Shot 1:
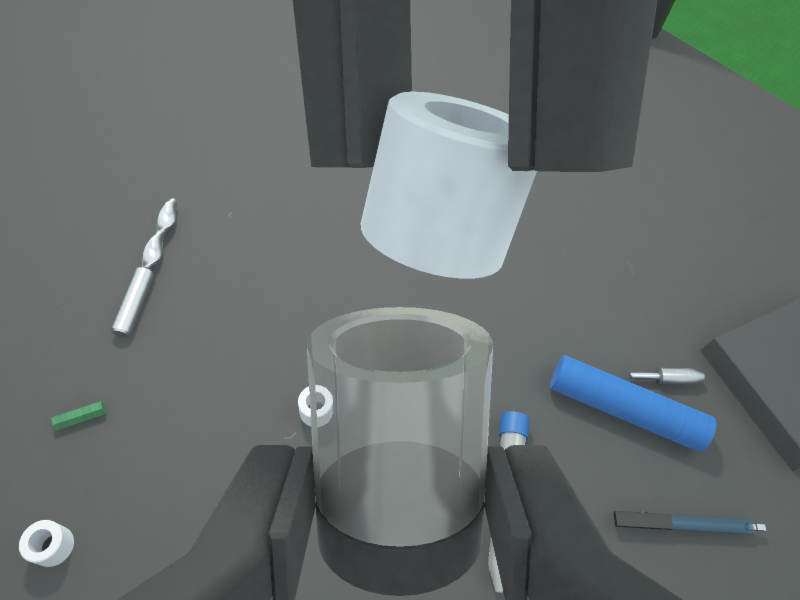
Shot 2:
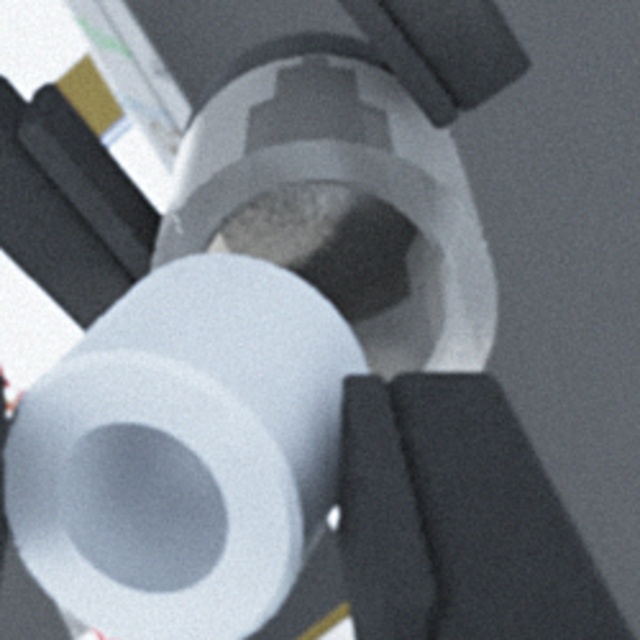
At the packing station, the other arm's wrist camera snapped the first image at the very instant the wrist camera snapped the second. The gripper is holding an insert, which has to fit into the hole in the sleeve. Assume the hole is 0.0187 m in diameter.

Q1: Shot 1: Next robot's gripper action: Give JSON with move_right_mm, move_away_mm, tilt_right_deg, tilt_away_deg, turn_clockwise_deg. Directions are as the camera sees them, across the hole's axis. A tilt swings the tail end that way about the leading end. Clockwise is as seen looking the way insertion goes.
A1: {"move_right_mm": -4.2, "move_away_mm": 4.0, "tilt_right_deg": -14, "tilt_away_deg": 10, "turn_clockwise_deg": 0}
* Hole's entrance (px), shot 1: [400, 339]
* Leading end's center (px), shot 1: [432, 240]
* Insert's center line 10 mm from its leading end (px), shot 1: [454, 165]
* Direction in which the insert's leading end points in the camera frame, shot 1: [-0.24, 0.84, 0.49]
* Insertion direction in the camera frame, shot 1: [0.00, 0.94, 0.34]
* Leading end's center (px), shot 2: [235, 388]
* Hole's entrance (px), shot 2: [321, 306]
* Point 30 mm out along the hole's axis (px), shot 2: [328, 523]
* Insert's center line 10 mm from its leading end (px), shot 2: [178, 460]
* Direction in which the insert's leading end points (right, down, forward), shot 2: [0.34, -0.22, 0.92]
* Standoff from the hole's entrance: 0.015 m
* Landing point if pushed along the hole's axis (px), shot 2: [243, 294]
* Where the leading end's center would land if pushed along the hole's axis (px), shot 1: [430, 352]
